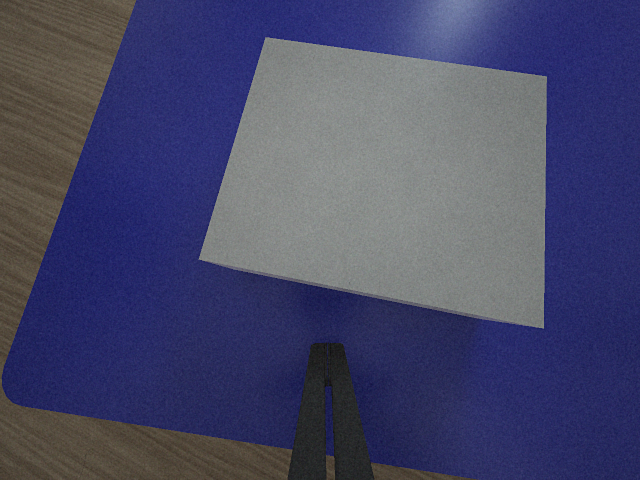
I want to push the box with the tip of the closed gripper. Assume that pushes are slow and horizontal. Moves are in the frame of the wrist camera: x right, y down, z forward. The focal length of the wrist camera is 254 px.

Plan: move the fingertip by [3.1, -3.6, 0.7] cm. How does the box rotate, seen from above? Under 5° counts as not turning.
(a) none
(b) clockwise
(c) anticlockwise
c
